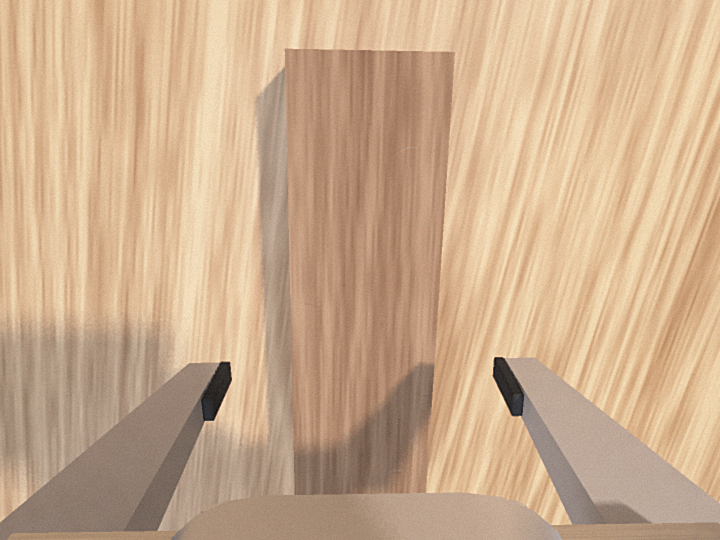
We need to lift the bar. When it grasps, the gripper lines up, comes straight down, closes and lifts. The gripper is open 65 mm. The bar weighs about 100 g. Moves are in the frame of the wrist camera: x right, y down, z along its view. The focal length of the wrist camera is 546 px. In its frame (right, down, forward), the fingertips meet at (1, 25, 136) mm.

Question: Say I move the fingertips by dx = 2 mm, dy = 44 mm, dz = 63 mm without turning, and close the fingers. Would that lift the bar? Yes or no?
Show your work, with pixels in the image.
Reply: Open fingertips: (278, 459) and (456, 456)
Their height above the table: 9 mm
Way in: clear.
The fingers overlap it by 16 mm from their tips.
Width at the pads: 43 mm
Once gripped, the pads press on it head-on.
Weight: about 100 g
Center of mass: (363, 311), 59 mm horizontally from the middle of where it's gripped
The pads can hold that.
Answer: Yes

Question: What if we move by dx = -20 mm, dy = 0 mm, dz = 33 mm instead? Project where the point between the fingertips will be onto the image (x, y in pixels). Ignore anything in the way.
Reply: (296, 349)

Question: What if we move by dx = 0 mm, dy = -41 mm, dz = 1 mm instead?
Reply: (362, 203)
